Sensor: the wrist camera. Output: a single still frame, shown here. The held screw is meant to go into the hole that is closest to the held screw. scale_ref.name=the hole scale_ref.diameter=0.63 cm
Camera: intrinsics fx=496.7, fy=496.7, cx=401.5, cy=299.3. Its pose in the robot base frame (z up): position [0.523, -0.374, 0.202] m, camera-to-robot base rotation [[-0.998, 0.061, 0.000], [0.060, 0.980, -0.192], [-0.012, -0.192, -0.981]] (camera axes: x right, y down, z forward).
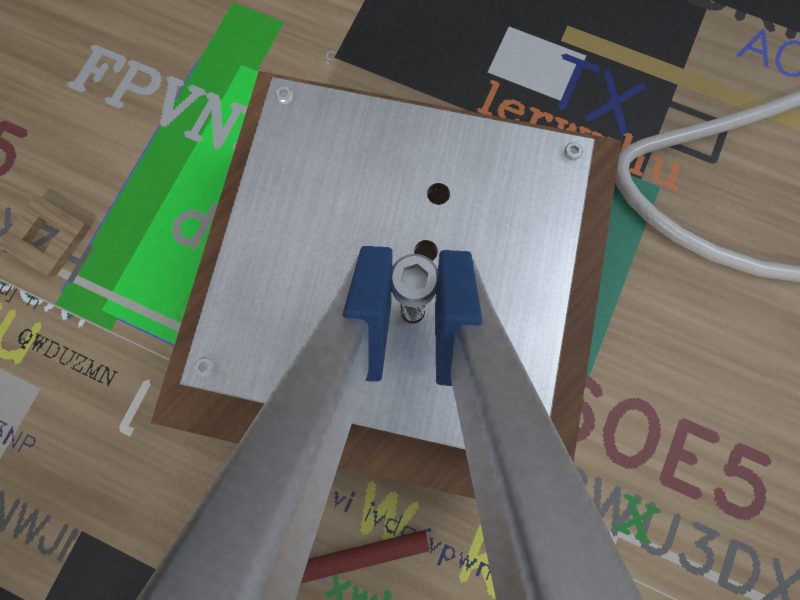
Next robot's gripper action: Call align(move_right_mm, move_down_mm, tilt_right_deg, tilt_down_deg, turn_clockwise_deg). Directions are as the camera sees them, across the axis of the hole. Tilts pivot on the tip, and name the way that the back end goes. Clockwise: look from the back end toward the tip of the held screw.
align(0.0, 0.1, 0, 0, 0)

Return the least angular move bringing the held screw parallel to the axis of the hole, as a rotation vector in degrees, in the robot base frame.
[0, 0, 0]

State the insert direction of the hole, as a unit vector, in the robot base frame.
[0.00, 0.00, -1.00]
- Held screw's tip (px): x=412, y=309
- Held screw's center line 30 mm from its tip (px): x=414, y=283
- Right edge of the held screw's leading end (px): x=424, y=309
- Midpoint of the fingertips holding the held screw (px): x=414, y=279
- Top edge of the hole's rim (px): x=412, y=299
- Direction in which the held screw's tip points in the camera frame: [0.01, 0.19, 0.98]
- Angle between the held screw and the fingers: 42 deg
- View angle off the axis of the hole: 10 deg
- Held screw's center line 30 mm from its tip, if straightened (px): x=414, y=283
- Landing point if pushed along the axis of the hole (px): x=412, y=311
